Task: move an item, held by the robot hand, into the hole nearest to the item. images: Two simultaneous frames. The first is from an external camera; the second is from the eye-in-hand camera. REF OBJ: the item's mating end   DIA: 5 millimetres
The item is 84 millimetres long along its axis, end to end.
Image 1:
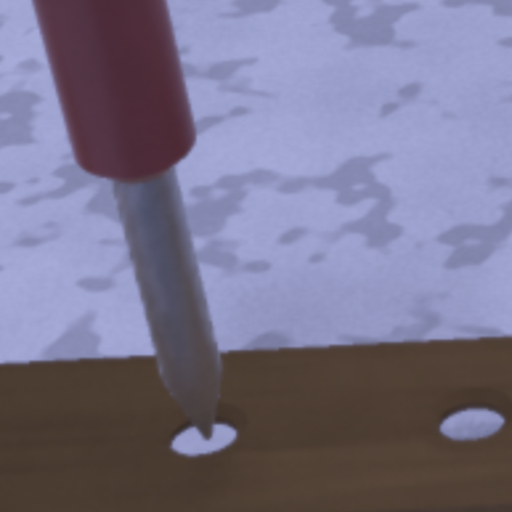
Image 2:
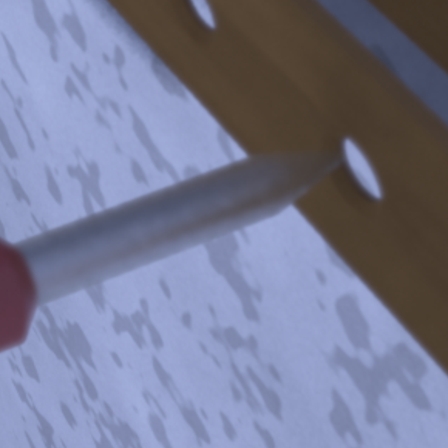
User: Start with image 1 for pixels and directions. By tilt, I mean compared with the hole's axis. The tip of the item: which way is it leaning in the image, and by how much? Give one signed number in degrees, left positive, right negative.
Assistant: -2°

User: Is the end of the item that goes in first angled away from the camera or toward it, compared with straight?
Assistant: away

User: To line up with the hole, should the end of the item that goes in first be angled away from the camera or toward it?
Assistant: toward

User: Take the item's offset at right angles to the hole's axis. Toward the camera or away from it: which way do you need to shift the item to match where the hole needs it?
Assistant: Away

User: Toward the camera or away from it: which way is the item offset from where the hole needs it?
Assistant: Toward
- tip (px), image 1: (207, 436)
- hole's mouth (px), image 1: (201, 427)
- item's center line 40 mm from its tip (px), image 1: (113, 53)
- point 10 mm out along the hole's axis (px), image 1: (181, 331)
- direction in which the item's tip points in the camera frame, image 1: [0.00, 0.76, 0.65]
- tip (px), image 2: (342, 155)
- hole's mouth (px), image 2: (350, 174)
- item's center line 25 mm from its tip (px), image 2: (73, 256)
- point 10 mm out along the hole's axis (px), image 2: (246, 226)
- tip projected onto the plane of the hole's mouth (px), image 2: (344, 154)
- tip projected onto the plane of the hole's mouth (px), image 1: (208, 438)

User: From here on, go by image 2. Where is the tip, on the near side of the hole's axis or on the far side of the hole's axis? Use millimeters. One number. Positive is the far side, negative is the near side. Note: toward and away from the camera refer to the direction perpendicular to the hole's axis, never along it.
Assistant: -1.0

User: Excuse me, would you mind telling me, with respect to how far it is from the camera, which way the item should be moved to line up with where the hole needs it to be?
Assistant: Farther from the camera
